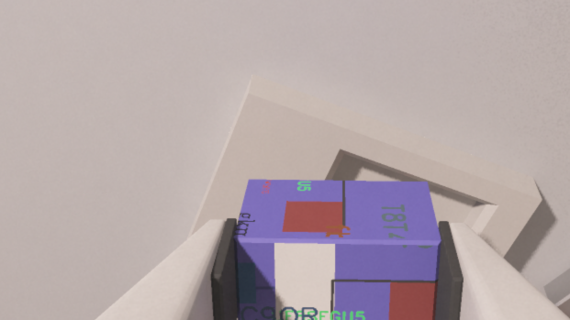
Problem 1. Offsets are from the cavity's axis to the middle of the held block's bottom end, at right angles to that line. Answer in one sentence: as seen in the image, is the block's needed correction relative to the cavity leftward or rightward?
Its needed correction is rightward.
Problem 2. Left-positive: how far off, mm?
13.4 mm
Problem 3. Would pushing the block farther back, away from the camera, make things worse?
No
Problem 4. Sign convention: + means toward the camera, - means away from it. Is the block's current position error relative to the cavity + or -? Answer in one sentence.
The error is +.
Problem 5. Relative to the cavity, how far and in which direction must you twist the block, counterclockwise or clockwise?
Twist it 22° clockwise.
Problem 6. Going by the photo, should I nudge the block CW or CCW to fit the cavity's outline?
Nudge it 22° CW.
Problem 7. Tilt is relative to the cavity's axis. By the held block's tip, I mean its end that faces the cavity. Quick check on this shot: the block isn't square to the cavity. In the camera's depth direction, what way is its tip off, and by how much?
Away from the camera, 7°
